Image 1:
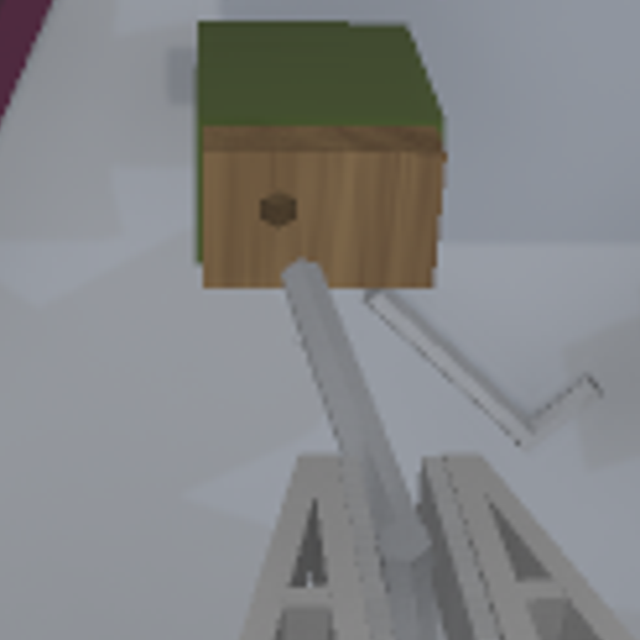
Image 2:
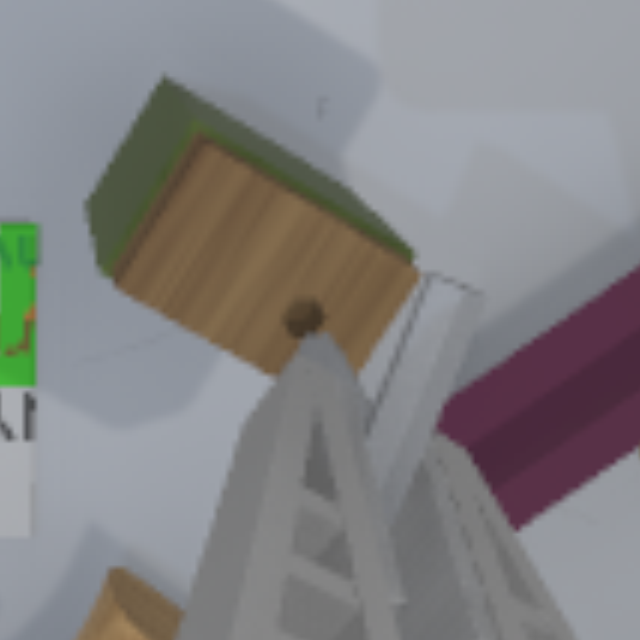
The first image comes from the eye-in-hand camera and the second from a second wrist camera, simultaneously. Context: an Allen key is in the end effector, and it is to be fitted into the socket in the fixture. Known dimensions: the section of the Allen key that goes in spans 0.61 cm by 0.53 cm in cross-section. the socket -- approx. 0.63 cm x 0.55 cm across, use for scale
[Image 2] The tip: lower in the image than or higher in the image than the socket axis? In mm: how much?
higher, 1.1 mm
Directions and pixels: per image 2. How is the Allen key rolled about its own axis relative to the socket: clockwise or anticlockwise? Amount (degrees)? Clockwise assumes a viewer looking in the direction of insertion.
Can't tell exactly from this view: probably between 8 deg clockwise and 25 deg anticlockwise. A closer look or another angle would help.
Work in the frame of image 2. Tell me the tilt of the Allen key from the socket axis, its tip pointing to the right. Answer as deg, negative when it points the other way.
6
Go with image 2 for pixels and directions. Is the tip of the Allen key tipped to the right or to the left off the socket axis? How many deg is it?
right, 6 deg
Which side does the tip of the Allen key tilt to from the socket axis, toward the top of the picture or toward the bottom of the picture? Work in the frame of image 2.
down
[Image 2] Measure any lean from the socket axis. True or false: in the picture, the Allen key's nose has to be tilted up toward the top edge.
True
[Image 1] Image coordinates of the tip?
(301, 275)
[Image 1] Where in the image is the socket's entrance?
(278, 209)
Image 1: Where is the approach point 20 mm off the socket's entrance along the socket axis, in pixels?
(285, 279)
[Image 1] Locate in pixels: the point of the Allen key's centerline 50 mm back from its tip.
(397, 536)
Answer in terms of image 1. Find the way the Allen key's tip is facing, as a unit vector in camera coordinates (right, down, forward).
[-0.15, -0.56, 0.82]
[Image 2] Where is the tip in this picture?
(318, 354)
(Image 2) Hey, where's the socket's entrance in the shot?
(304, 318)
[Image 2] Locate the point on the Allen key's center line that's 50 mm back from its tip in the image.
(371, 468)
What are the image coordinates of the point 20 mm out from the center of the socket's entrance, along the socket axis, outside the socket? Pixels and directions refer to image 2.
(334, 365)
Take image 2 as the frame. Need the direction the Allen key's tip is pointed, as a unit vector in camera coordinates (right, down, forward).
[0.01, -0.10, 0.99]
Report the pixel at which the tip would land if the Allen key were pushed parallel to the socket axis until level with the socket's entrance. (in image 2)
(290, 310)
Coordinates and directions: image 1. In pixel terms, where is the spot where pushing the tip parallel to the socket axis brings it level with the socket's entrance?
(293, 209)
